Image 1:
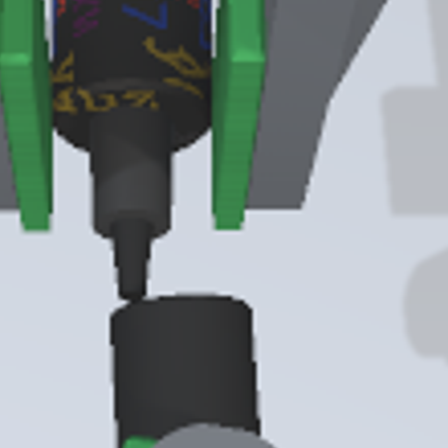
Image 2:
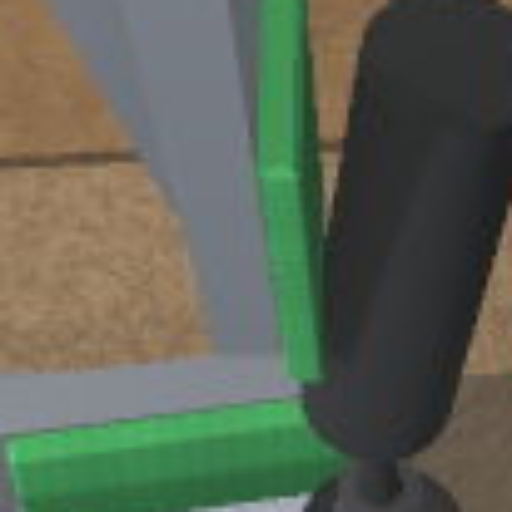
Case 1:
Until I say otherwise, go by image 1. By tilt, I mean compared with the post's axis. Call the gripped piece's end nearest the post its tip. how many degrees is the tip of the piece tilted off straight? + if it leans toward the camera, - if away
+9°
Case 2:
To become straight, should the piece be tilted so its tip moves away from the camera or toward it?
It should be tilted so its tip moves away from the camera.
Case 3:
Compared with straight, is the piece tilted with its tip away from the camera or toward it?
It's tilted with its tip toward the camera.
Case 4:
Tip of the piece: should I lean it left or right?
Right.
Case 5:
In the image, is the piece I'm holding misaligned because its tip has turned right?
No
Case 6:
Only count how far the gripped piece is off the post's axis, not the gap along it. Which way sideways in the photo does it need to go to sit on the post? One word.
left
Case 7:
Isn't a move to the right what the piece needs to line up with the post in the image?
No
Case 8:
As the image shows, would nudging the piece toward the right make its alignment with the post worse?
Yes
